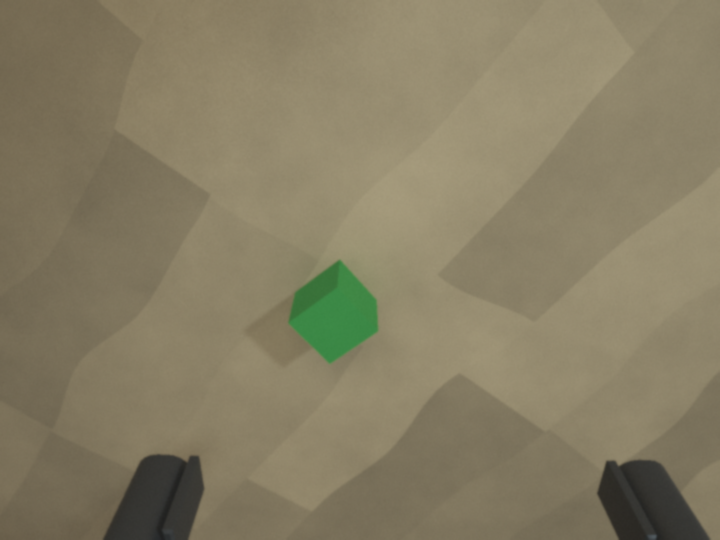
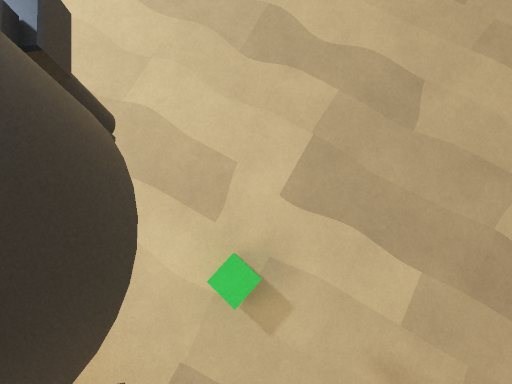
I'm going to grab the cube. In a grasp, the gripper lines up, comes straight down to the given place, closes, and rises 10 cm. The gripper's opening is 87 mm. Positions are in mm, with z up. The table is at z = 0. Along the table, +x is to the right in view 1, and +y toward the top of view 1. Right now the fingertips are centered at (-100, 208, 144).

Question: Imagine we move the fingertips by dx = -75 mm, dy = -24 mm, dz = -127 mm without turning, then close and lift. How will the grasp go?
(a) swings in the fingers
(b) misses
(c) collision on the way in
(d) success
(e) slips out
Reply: c

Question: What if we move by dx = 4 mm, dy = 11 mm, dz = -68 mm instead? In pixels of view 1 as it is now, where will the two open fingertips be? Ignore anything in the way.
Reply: (266, 282) and (536, 285)

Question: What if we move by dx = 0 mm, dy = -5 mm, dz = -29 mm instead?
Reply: (233, 402) and (554, 405)

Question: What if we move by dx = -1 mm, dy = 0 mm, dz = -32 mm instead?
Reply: (228, 379) and (549, 383)

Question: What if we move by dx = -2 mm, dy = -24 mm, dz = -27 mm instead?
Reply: (230, 458) and (537, 461)

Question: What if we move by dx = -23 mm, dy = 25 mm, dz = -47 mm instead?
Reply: (151, 273) and (467, 277)
